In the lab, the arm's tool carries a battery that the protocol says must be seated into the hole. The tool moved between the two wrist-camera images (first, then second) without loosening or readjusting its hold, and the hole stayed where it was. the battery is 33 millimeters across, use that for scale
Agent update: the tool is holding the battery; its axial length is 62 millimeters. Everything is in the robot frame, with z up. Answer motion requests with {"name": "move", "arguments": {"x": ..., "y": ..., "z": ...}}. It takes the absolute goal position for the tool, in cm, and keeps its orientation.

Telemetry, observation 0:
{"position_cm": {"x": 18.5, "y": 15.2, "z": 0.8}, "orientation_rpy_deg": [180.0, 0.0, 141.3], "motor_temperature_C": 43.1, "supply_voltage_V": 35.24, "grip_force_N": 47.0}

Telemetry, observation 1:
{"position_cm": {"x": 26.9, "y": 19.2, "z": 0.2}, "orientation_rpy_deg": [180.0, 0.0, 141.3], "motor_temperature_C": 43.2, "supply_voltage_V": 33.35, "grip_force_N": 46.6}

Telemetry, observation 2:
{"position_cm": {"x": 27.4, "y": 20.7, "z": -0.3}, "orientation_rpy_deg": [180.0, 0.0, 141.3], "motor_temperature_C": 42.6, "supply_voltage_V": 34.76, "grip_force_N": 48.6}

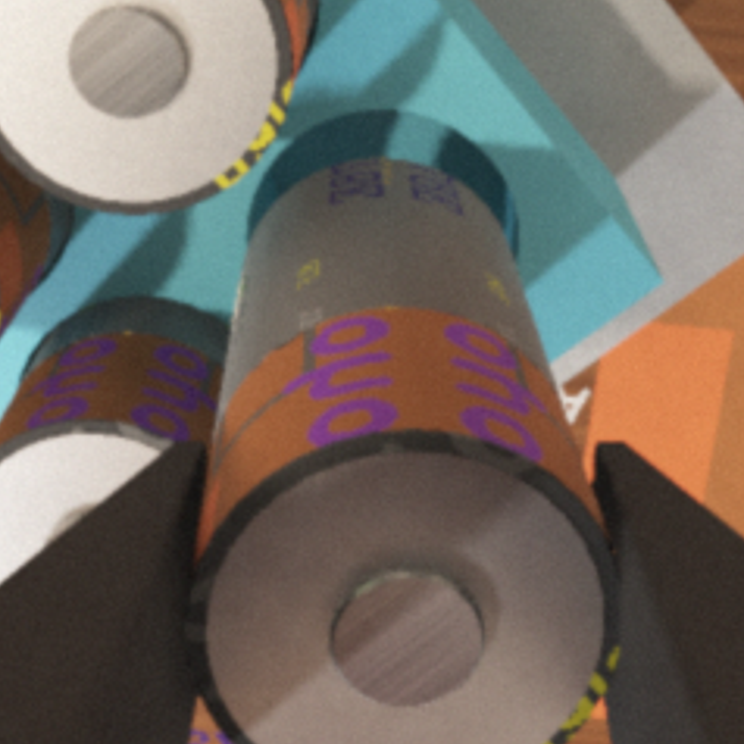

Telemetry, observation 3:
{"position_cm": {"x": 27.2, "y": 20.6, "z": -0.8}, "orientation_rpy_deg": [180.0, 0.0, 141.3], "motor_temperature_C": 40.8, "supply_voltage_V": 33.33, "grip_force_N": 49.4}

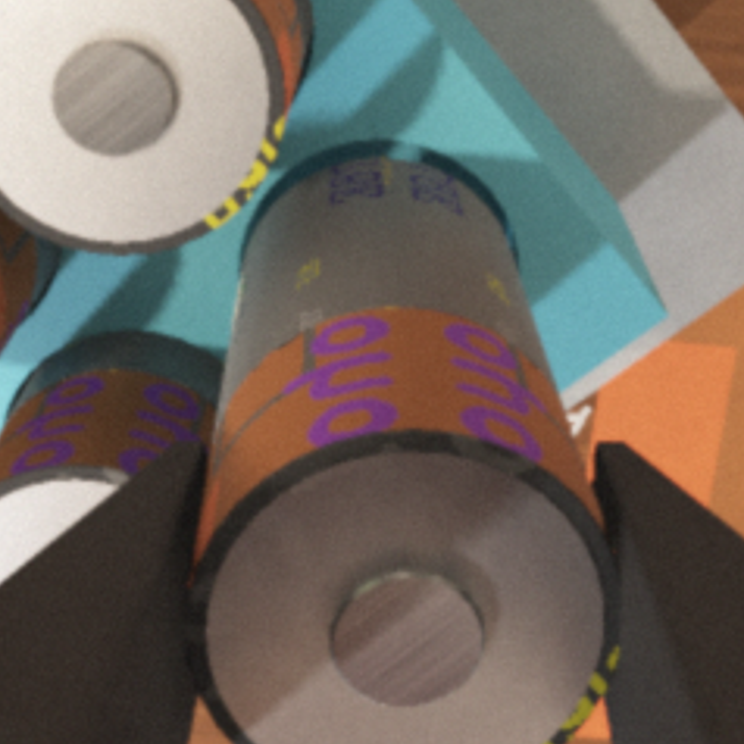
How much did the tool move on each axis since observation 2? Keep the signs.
{"x": -0.2, "y": -0.1, "z": -0.5}
